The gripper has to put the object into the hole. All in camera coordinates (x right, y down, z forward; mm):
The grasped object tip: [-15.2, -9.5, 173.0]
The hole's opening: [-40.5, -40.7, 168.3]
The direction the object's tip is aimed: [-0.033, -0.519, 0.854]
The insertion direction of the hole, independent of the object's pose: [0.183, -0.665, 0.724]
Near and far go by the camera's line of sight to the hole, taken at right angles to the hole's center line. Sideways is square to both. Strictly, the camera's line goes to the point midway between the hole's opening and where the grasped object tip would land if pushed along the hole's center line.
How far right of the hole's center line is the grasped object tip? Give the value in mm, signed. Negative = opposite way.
37
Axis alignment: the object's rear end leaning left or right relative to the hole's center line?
right
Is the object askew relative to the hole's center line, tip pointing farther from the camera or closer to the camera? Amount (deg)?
farther, 16 degrees
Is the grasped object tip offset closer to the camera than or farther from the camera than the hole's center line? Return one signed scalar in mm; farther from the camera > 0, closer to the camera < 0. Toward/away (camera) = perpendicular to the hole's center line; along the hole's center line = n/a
9
